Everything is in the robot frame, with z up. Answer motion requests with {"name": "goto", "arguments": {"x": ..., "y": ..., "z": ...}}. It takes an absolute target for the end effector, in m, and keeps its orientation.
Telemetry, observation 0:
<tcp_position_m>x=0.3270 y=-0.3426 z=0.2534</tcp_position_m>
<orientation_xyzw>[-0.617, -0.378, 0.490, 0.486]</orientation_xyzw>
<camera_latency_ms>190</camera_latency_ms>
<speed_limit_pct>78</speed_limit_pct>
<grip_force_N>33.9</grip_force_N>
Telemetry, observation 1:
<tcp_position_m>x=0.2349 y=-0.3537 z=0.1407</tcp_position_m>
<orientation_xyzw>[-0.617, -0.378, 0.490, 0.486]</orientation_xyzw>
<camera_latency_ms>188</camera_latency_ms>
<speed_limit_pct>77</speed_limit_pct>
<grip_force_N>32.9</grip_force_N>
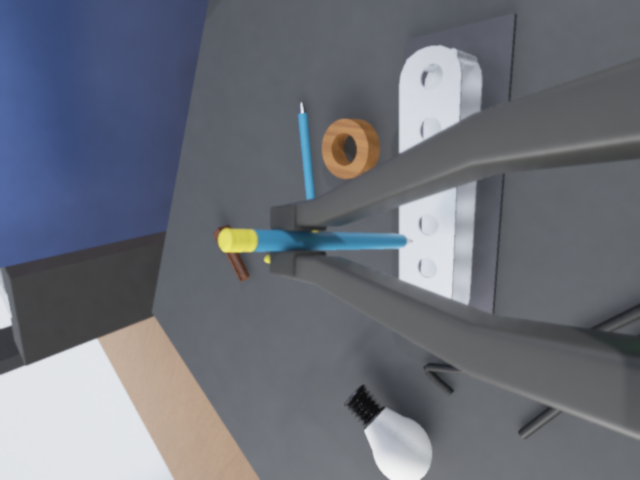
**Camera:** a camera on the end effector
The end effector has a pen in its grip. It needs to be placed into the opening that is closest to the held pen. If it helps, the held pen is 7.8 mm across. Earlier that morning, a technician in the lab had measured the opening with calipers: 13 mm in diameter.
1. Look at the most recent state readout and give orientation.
[-0.617, -0.378, 0.490, 0.486]
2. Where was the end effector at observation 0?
x=0.3270 y=-0.3426 z=0.2534
